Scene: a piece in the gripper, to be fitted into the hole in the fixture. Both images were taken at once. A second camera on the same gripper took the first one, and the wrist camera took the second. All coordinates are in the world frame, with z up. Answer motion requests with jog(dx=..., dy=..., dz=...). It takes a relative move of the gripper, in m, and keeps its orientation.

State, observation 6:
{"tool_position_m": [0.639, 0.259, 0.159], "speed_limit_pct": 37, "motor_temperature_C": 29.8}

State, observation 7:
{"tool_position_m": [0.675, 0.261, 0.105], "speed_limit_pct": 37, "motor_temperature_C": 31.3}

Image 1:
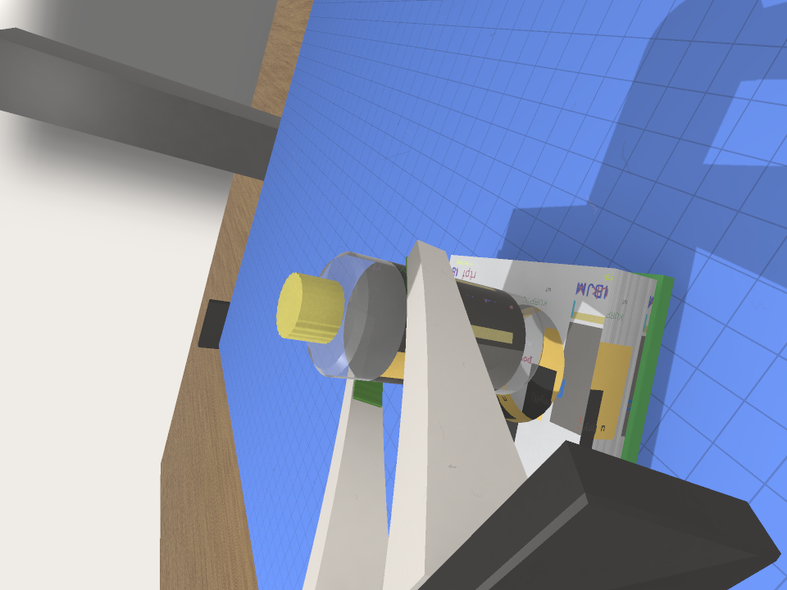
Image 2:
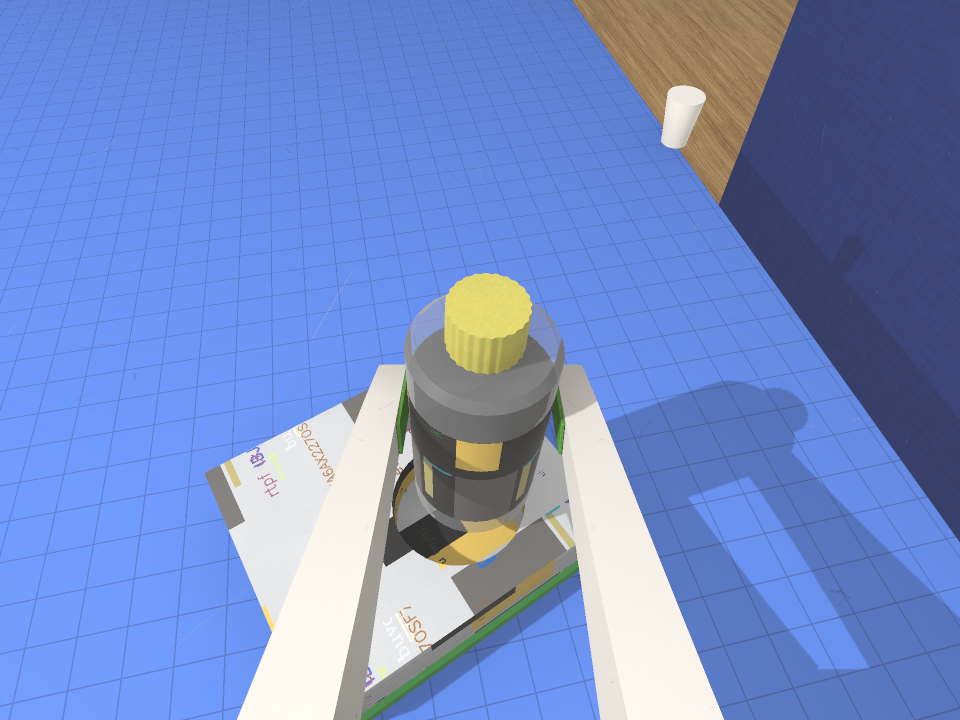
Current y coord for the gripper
0.261 m

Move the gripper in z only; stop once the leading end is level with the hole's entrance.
jog(dx=0.000, dy=0.000, dz=-0.006)

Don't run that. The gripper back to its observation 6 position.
jog(dx=-0.036, dy=-0.002, dz=0.054)

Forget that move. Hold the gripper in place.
jog(dx=0.000, dy=0.000, dz=0.000)
